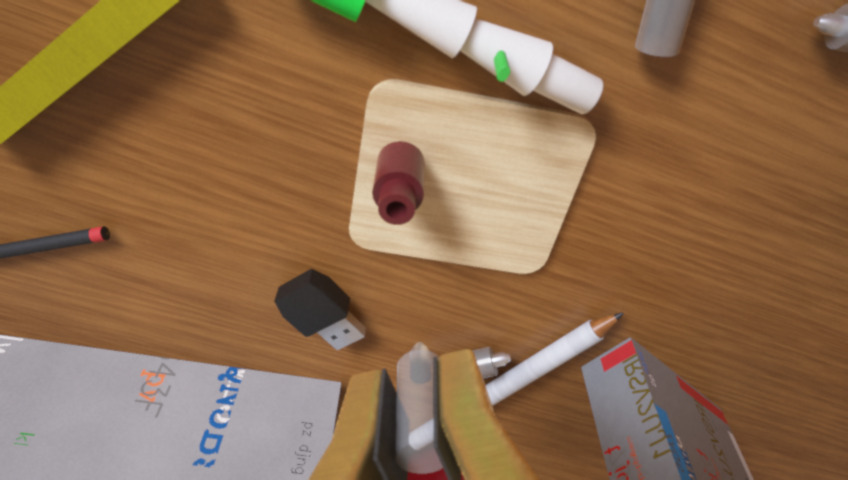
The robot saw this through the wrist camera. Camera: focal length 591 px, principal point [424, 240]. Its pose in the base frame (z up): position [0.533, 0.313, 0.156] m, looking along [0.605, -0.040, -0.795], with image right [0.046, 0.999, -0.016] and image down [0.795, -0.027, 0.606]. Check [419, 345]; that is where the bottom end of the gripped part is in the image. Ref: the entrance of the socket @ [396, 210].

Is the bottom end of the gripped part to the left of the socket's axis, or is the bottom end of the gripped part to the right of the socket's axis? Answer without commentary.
Right
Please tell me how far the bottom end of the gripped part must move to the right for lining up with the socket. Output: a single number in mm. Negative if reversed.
-7.2
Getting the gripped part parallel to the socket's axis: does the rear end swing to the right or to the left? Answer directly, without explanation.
Left
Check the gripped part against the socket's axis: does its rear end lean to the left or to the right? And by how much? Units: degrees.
Right, 2°
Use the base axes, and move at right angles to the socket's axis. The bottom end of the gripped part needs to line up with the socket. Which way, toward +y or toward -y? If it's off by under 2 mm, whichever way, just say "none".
-y
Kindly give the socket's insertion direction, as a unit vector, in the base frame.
[0.00, 0.00, -1.00]
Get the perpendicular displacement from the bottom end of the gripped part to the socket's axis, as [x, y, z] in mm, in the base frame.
[-18.3, -5.3, 0.0]
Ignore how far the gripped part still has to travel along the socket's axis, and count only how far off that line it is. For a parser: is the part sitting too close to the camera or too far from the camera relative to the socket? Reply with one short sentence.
It is too far from the camera.
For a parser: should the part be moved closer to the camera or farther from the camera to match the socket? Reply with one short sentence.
It should be moved closer to the camera.
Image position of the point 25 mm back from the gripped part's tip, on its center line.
[422, 443]
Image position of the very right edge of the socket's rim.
[407, 210]
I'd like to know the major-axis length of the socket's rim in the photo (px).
22 px
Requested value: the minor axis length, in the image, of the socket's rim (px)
18 px
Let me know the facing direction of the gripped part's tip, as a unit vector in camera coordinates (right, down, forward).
[-0.02, -0.60, 0.80]
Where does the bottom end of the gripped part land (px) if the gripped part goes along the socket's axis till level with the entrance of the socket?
[422, 267]
